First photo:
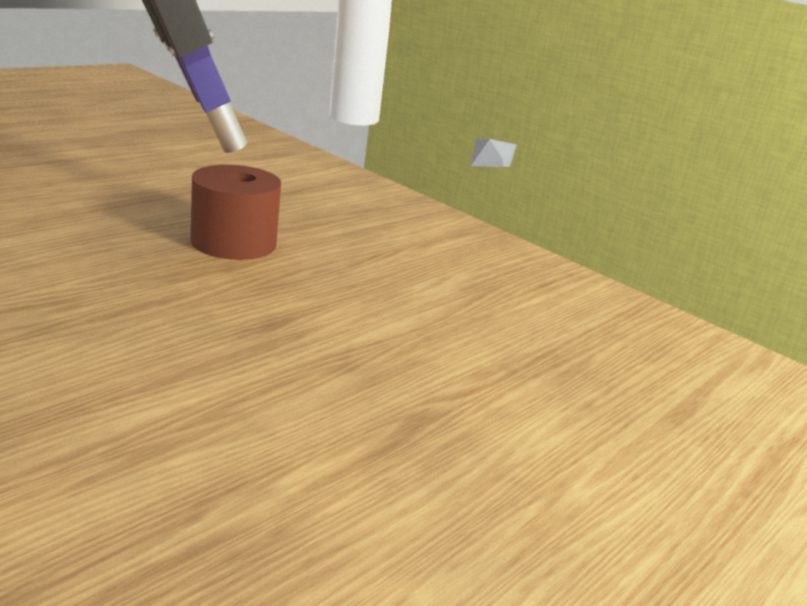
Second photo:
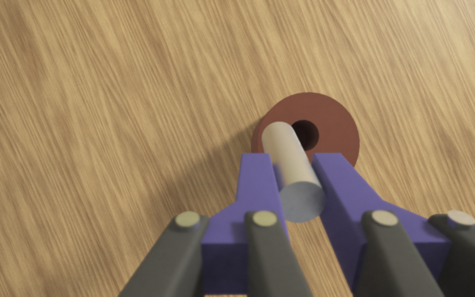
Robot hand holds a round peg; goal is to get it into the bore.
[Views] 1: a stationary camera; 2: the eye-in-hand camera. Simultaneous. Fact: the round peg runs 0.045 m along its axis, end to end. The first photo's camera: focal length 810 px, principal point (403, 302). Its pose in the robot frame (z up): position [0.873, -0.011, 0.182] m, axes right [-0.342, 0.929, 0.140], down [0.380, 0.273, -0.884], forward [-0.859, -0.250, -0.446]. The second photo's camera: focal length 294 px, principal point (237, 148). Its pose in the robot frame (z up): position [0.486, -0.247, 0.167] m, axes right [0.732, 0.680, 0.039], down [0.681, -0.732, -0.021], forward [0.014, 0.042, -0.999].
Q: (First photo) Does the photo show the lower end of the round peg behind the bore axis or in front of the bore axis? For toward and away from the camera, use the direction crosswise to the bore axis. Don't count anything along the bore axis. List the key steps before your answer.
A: The first photo: leading end at (235, 146), bore at (242, 177)
The second photo: leading end at (278, 137), bore at (303, 135)
Let g be the gap along the axis, d the offset away from the first photo's camera, and s the offset to the right in the first photo
s ≈ -4.7 mm
In the first photo it looks 16.0 mm out along the axis: 0.95 g + 0.33 d = 16.0
In the second photo it looks -9.8 mm out along the axis: 0.26 g - 0.86 d + 0.44 s = -9.8
Solving: g = 12.4 mm, d = 12.7 mm
Answer: Behind
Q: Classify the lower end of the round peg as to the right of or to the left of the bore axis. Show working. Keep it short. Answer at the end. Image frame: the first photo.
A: Leading end at (235, 146), bore at (242, 177)
Gap along the axis ≈ 12.4 mm
Pushed straight in, it lands at (234, 168)
Its miss has a component of 8.8 px to the left
Scale that way ≈ 1.9 px/mm
Offset = 8.8 / 1.9 = 4.6 mm
Answer: Left
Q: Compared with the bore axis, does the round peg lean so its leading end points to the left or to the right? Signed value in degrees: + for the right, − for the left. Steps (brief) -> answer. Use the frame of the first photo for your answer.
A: Leading end at (235, 146)
20 mm back along its center line: (219, 112)
If it were straight, that would be at (237, 109)
The difference has a component of 17.0 px to the left
At about 1.95 px/mm, that's 17.0 / 1.95 = 8.7 mm
Its back end leans asin(8.7 / 20) = 26° that way, so its leading end points to the right
Answer: 26
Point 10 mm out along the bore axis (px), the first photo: (243, 159)
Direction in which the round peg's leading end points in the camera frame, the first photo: [0.29, 0.78, 0.56]
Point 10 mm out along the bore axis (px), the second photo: (309, 134)
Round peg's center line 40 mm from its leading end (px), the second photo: (297, 192)
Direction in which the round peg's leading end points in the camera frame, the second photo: [-0.01, -0.42, 0.91]
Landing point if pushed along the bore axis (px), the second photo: (273, 139)
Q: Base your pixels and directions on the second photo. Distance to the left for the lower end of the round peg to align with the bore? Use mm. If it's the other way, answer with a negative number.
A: -13.6
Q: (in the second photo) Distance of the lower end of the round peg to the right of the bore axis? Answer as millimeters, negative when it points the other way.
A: -13.6
